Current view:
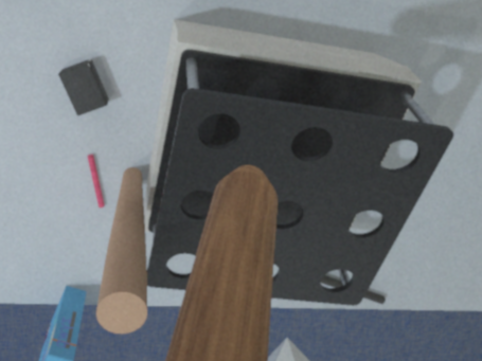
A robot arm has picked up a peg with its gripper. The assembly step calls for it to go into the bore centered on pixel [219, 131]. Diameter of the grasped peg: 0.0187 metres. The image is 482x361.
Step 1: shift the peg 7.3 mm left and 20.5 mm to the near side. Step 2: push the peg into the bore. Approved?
Not yet. That move goes the wrong way. Tilt the peg's tail end 11 degrees right and 11 degrees to the far side, pivoting on its tip. Shift the peg 7.3 mm left and 20.5 mm to the far side. Then push it straight in.
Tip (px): (248, 180)
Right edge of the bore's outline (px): (240, 127)
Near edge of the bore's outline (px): (215, 114)
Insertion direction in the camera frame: [-0.05, -0.53, 0.85]
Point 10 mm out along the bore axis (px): (221, 144)
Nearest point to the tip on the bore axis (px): (235, 231)
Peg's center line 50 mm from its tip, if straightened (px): (279, 319)
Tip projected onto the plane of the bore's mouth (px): (228, 88)
